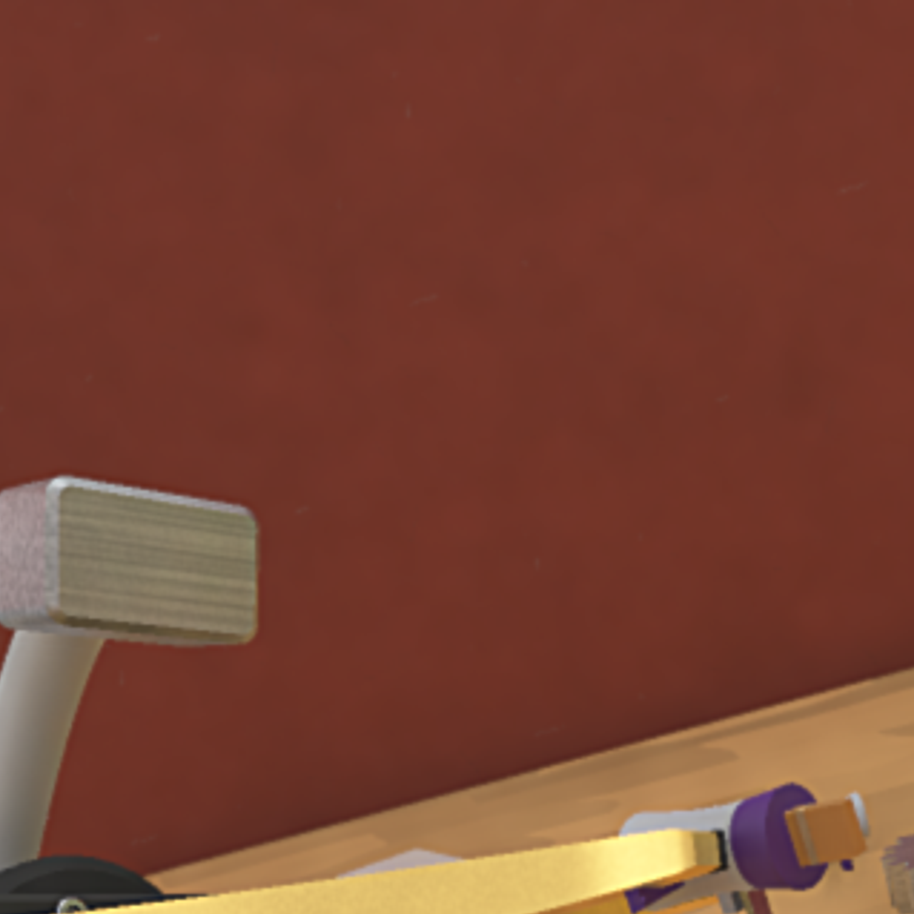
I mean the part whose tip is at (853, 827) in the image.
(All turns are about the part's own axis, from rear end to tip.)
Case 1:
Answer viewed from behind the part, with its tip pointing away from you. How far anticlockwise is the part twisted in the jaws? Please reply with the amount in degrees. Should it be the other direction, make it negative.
-20.3

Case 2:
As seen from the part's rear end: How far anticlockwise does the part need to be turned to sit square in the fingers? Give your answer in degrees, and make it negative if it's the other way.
20.3
